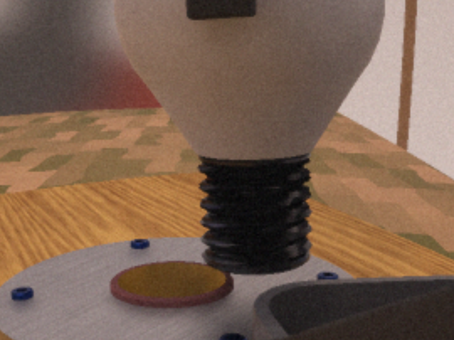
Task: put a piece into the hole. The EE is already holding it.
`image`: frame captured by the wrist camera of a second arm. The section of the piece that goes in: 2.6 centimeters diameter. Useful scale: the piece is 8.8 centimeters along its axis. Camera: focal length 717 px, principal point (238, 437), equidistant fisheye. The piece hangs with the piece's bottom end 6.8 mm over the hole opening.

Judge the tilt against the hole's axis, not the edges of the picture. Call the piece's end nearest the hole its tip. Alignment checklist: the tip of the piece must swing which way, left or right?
left
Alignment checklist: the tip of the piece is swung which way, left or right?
right
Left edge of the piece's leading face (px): (206, 260)
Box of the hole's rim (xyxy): [117, 262, 225, 297]
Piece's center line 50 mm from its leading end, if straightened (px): (262, 43)
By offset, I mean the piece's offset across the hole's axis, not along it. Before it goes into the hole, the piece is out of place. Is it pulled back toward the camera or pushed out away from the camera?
Pulled back
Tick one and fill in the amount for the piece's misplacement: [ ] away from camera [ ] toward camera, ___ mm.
Toward camera, 5.0 mm
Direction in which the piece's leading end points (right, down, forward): [0.03, 0.84, 0.54]
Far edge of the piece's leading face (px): (254, 244)
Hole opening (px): (171, 278)
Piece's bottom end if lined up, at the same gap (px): (171, 252)
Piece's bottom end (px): (256, 258)
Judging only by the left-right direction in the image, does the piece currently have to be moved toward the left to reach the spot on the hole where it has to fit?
Yes
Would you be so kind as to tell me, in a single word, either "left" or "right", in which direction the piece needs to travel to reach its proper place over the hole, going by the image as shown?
left
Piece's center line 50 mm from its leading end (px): (250, 43)
